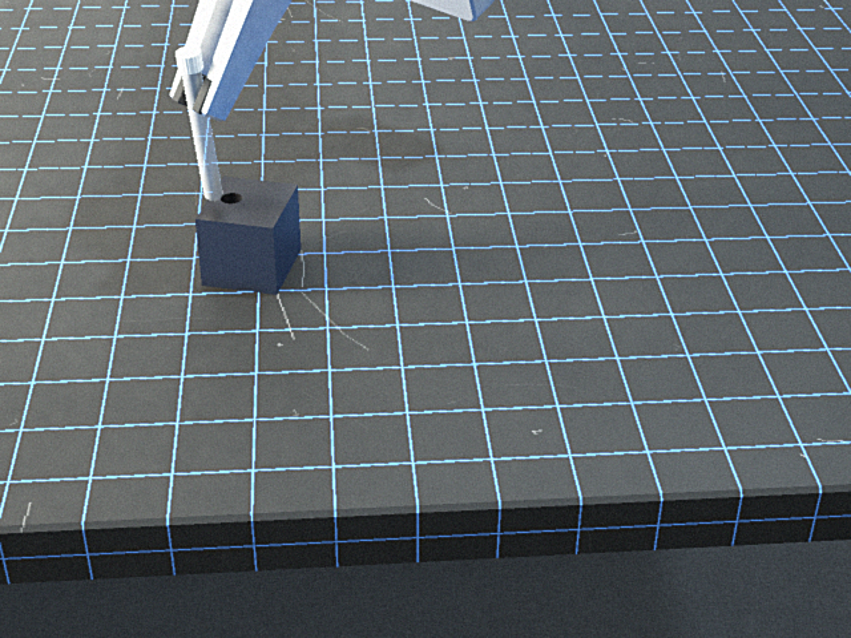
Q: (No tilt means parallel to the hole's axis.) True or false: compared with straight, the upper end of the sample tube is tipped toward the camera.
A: True
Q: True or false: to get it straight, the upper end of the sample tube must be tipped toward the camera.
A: False
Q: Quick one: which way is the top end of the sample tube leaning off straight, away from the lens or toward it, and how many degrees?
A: Toward the lens, 3°
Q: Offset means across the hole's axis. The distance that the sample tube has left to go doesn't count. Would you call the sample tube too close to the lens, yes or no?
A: Yes
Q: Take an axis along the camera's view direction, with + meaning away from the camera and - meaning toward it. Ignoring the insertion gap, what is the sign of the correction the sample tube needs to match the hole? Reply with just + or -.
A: +
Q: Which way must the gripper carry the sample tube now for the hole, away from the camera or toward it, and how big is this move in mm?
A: Away from the camera, 4.8 mm.
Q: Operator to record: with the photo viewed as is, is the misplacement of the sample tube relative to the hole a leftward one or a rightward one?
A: Leftward
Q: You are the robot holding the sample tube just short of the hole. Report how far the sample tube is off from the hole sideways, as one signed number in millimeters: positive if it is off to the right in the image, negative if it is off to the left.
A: -7.6 mm
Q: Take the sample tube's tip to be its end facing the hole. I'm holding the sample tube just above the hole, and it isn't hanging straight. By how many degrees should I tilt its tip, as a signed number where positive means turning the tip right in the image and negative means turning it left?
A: -4°
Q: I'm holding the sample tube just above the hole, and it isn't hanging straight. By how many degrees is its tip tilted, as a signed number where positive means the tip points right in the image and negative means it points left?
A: 4°
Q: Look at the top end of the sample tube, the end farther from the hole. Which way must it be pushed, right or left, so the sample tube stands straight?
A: Right
